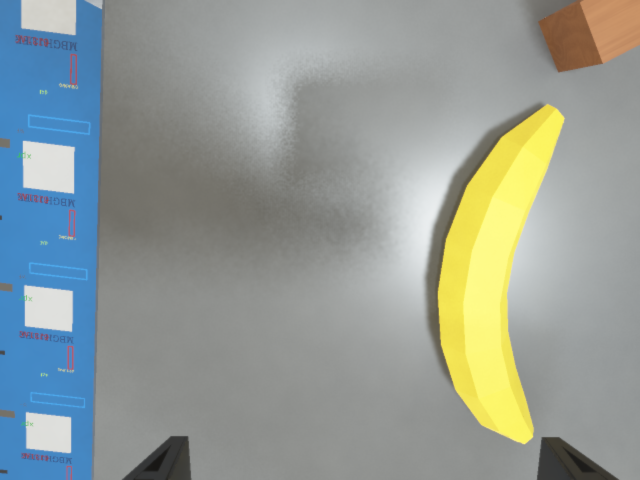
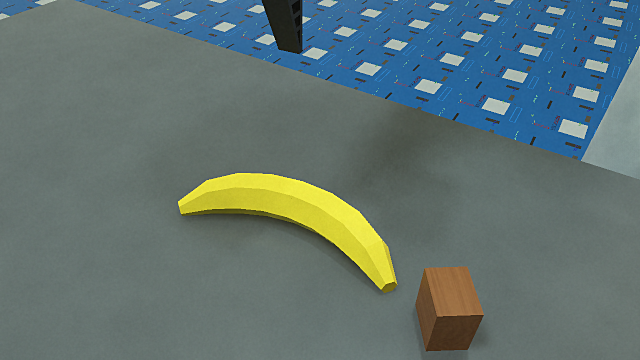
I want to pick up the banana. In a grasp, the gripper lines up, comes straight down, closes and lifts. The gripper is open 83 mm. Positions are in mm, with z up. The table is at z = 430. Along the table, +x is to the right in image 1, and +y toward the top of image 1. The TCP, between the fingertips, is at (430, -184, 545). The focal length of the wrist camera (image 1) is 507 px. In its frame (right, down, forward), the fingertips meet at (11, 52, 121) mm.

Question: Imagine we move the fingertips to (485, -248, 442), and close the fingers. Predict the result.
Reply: It slips out of the fingers as they lift.

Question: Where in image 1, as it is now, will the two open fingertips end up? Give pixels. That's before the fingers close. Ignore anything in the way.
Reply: (373, 434) and (552, 435)

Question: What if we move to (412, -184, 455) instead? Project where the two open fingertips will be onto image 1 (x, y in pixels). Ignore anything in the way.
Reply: (203, 316) and (405, 316)

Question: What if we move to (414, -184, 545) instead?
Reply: (123, 458) and (471, 459)

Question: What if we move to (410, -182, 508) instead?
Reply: (157, 373) and (427, 373)

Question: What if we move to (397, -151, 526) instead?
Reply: (73, 298) and (394, 299)

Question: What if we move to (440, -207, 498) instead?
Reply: (261, 427) and (506, 428)
